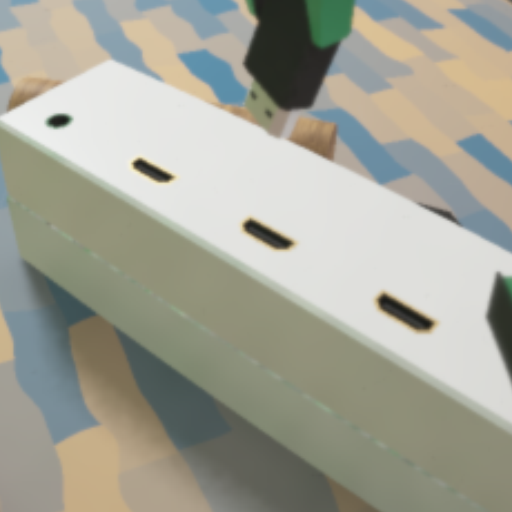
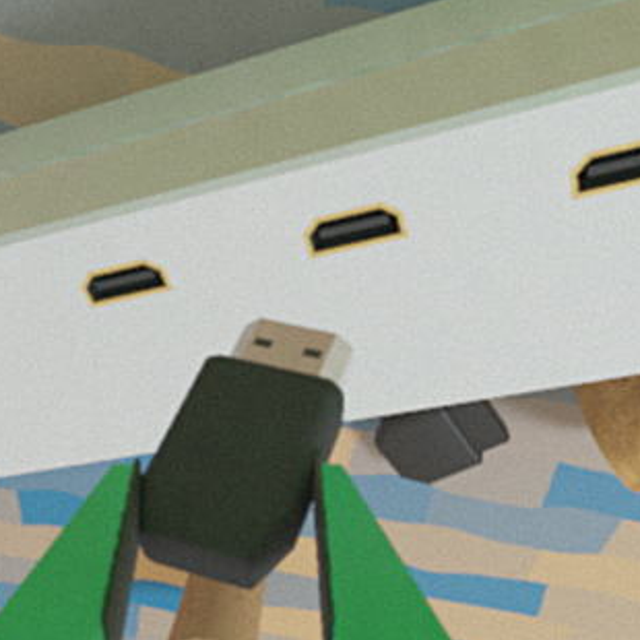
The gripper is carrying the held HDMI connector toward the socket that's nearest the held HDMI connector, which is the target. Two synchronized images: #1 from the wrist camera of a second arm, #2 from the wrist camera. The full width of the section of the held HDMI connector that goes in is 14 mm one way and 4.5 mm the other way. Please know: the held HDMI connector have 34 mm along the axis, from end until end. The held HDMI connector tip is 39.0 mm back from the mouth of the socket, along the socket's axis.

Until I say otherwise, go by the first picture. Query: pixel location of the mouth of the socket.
x=266, y=235
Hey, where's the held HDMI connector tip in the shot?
x=263, y=118
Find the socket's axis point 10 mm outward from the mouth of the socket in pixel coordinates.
x=267, y=204
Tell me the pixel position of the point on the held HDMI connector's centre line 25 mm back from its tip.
x=302, y=22
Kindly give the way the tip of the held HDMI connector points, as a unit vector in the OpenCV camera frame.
[-0.28, 0.62, 0.73]
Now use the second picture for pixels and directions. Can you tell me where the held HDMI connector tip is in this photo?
x=299, y=337
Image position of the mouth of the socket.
x=353, y=229
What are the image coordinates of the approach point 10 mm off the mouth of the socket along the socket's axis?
x=348, y=260
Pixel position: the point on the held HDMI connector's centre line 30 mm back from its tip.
x=209, y=532
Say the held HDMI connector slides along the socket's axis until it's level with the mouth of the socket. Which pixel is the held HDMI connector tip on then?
x=328, y=195
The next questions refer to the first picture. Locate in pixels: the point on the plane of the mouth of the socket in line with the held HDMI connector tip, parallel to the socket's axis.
x=257, y=252
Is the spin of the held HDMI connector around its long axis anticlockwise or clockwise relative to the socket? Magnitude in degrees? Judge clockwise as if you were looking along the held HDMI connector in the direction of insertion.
clockwise, 18°
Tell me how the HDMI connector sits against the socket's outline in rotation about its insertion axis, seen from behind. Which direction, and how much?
Clockwise, 18 degrees
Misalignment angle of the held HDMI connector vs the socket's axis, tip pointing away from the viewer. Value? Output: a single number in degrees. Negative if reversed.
4
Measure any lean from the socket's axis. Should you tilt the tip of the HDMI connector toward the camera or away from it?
toward
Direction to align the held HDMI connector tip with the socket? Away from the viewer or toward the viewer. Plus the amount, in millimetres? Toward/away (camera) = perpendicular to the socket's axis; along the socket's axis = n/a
away, 6.7 mm
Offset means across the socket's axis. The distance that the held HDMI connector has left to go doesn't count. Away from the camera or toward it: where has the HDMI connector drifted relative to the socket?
Toward it
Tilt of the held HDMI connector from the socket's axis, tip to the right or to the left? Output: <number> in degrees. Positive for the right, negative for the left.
-16
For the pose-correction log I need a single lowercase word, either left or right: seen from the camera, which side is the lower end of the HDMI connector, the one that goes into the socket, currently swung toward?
left
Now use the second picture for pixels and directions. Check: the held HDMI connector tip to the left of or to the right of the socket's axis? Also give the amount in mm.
left, 4.8 mm
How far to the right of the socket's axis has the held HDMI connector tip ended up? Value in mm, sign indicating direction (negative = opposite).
-4.8
